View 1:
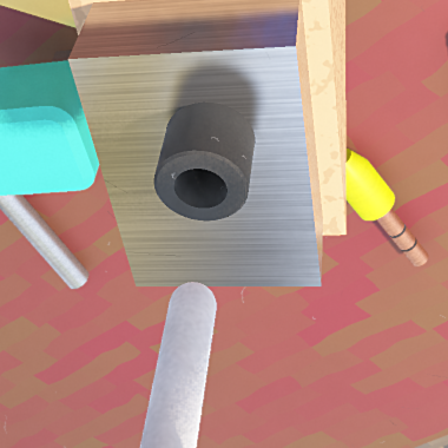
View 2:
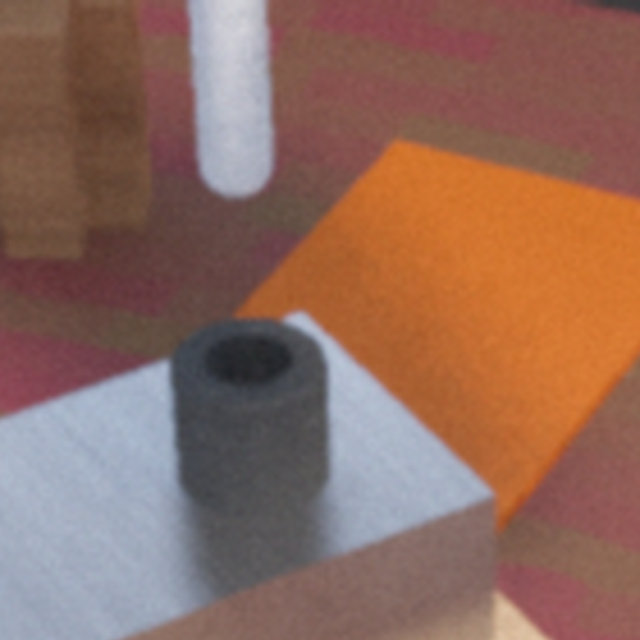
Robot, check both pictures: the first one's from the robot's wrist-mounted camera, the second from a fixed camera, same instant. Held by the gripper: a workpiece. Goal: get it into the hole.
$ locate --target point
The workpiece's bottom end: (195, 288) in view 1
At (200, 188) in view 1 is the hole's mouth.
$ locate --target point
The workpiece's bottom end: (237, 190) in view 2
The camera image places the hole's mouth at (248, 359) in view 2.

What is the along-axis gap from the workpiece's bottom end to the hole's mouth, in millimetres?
17.4 mm
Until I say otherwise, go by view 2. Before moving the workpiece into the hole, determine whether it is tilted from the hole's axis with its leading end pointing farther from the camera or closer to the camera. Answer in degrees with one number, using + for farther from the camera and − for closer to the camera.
0
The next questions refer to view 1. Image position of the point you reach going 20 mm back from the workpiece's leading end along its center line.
(170, 431)
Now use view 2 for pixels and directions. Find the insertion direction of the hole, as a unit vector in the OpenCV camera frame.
[0.02, 0.70, 0.71]
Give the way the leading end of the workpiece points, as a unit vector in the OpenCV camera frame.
[0.02, 0.70, 0.71]
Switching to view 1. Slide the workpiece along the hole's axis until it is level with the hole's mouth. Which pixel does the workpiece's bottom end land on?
(212, 193)
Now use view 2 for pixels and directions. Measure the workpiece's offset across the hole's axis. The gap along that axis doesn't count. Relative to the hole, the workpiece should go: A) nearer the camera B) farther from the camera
B
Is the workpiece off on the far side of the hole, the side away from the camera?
No
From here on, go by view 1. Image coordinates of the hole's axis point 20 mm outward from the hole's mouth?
(179, 299)
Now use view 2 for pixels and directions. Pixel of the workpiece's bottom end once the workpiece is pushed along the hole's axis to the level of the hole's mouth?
(247, 371)
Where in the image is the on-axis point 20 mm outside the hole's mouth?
(236, 149)
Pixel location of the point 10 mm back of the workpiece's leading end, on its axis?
(231, 78)
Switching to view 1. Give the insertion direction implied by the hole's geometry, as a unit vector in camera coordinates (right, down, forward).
[0.13, -0.61, 0.78]
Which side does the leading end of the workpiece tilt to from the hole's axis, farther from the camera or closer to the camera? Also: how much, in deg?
0 deg
